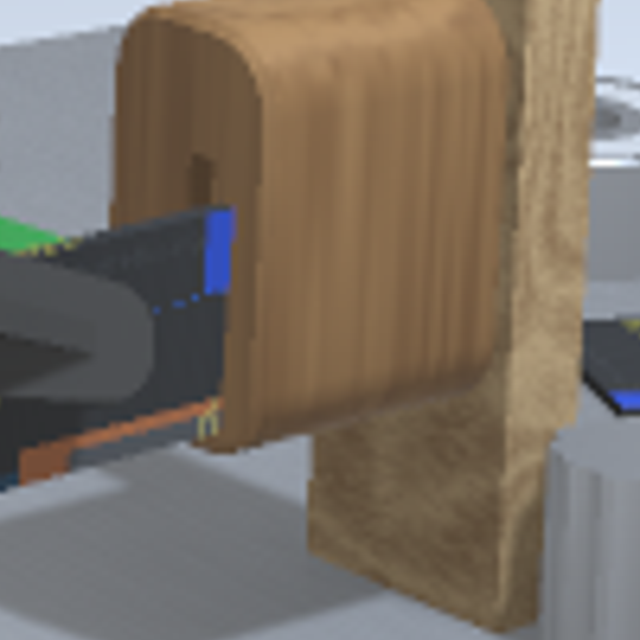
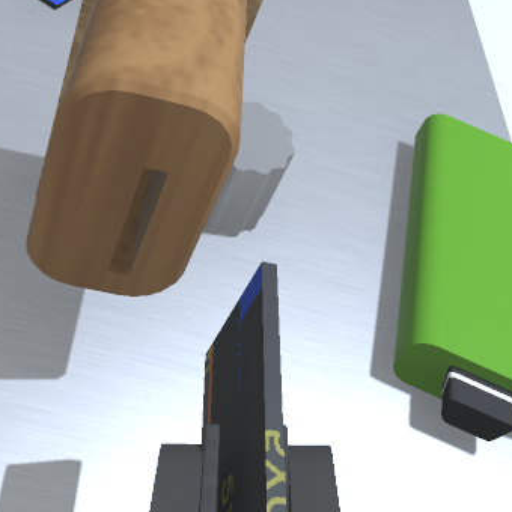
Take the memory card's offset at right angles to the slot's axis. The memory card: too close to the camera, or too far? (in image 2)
Too far

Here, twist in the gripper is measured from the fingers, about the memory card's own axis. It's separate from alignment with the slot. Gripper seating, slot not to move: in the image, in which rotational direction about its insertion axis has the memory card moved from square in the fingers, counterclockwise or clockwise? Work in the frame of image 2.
Clockwise

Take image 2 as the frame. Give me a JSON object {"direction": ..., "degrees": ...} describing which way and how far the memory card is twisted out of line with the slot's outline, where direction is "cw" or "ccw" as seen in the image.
{"direction": "cw", "degrees": 2}

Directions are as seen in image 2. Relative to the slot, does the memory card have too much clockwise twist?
Yes.

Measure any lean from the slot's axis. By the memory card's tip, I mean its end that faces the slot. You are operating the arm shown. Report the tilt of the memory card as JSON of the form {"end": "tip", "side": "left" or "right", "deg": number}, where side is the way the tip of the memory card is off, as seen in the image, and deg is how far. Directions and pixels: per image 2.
{"end": "tip", "side": "left", "deg": 2}

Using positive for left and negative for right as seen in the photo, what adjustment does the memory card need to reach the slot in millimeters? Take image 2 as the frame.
+16.1 mm
